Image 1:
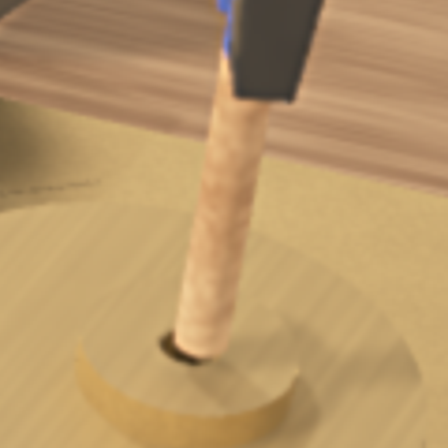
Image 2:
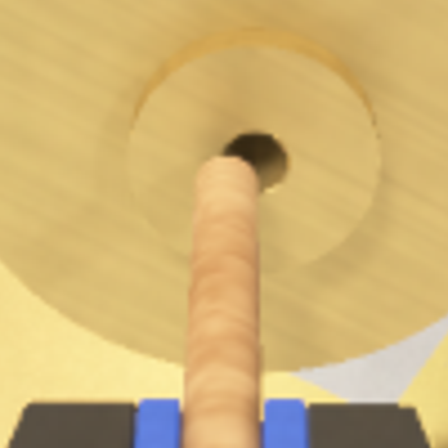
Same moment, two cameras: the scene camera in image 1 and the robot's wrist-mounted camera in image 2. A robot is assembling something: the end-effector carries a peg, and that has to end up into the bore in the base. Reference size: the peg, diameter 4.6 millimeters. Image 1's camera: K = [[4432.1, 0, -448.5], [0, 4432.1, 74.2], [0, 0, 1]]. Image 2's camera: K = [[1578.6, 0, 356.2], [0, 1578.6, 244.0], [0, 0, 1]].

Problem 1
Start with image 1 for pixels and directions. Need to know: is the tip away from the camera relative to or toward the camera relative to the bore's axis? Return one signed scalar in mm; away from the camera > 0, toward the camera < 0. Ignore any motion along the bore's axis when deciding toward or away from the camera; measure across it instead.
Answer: -2.0
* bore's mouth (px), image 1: (189, 345)
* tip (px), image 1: (201, 339)
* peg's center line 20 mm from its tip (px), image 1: (234, 153)
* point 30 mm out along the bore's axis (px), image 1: (238, 64)
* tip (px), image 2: (226, 184)
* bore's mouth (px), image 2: (254, 164)
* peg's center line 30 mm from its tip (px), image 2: (222, 413)
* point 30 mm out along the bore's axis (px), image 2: (258, 383)
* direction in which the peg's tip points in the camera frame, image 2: [-0.06, -0.48, 0.88]
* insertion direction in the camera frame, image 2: [-0.06, -0.48, 0.88]
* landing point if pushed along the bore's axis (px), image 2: (226, 170)
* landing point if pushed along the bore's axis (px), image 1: (197, 361)
